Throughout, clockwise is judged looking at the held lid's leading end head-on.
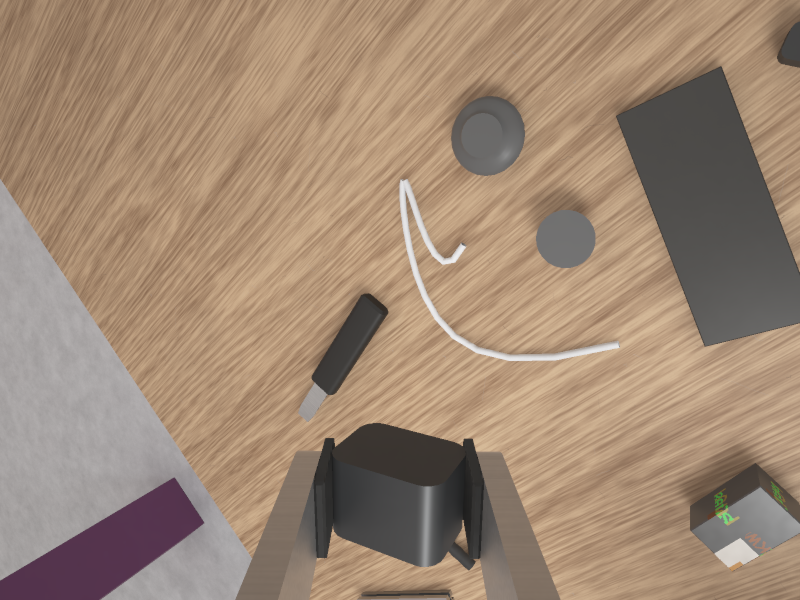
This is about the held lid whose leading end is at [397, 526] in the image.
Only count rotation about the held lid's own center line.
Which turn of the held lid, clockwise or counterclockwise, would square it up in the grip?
clockwise

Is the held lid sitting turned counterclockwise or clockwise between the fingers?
counterclockwise
